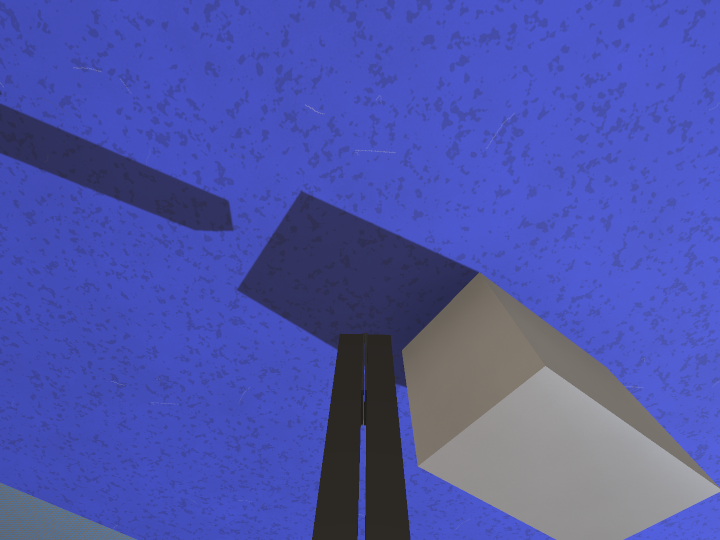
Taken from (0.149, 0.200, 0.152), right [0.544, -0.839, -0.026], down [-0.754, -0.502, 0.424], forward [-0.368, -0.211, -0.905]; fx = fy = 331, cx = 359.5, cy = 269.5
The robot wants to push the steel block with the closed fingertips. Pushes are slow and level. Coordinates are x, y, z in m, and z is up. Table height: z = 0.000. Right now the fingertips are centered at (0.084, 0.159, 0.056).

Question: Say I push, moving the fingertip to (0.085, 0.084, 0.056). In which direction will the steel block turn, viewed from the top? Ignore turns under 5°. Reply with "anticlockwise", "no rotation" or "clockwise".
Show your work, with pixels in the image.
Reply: The push goes from (364, 349) to (520, 431).
In the image, it goes mostly right.
The center of mass is at (531, 407). Projected to the push's height, it's at (554, 448).
The push's line passes through the center of mass.
Pushing right, through the center of mass, slides it with almost no turn.
Answer: no rotation
